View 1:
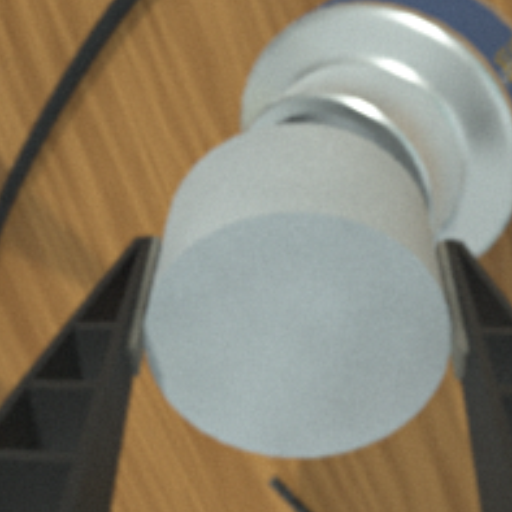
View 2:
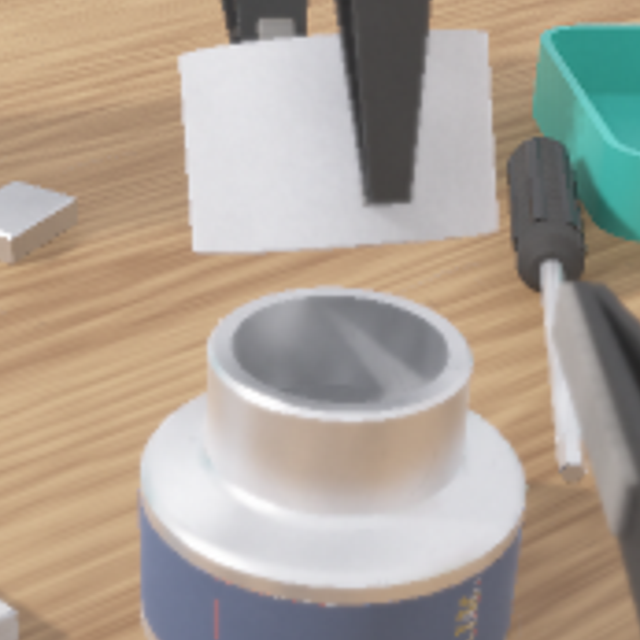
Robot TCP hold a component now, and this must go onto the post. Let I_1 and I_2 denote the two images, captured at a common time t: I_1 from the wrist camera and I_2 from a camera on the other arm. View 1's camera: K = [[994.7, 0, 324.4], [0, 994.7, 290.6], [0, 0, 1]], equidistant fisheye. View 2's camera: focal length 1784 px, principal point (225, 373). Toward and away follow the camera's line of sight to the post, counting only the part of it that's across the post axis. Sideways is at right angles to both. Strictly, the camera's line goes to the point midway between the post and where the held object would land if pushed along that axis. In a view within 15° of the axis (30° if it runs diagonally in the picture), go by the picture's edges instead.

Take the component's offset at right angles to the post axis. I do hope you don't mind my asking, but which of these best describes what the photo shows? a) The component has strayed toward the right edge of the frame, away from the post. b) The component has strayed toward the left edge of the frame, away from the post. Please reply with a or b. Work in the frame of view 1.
a

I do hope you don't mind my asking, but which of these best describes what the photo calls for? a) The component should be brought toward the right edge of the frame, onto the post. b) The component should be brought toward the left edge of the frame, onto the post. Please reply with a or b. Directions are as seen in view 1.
b

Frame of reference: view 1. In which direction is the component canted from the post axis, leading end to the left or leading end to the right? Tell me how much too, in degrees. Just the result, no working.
21° left

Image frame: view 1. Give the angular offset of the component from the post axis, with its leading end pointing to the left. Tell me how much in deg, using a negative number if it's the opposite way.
21

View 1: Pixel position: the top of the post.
(328, 197)

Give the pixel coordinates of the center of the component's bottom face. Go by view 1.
(298, 243)

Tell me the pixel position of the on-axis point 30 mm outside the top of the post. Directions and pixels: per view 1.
(252, 275)

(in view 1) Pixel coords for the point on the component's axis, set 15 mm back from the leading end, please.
(298, 293)

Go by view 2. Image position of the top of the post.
(340, 346)

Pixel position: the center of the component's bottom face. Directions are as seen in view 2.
(344, 241)

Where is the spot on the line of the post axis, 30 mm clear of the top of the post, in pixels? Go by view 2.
(350, 164)

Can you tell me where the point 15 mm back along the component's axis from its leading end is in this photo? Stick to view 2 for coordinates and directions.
(338, 140)

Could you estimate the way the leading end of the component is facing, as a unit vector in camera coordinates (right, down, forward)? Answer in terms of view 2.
[0.07, 0.99, 0.11]

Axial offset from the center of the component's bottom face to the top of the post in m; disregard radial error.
0.0167 m

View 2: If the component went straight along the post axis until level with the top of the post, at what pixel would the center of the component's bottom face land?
(339, 340)

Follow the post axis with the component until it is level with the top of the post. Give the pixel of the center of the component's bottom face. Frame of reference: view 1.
(337, 201)

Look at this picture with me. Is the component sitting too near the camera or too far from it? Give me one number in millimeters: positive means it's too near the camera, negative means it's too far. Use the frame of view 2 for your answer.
-1.9 mm
